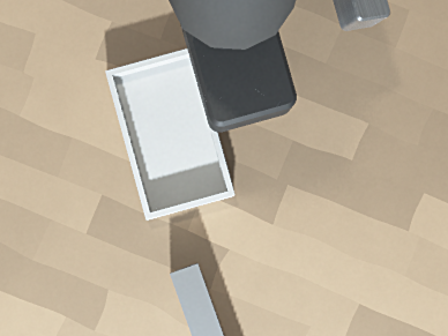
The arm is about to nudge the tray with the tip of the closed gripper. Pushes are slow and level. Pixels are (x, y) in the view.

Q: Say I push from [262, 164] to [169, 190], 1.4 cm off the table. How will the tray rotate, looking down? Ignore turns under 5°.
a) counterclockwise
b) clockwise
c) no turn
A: b
